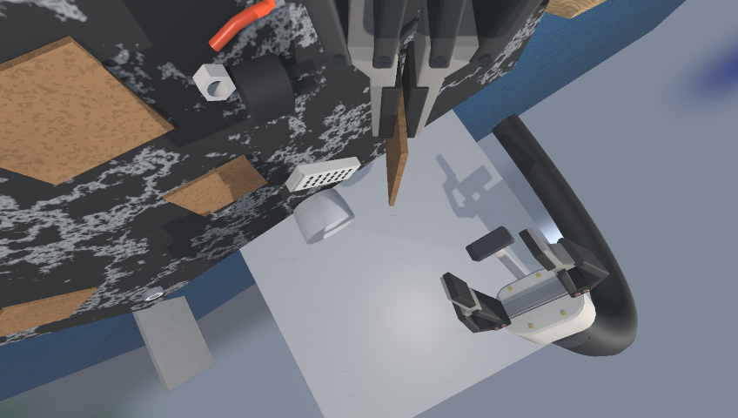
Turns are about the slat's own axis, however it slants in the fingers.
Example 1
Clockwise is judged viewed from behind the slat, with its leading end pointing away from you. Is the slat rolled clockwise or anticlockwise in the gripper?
Anticlockwise
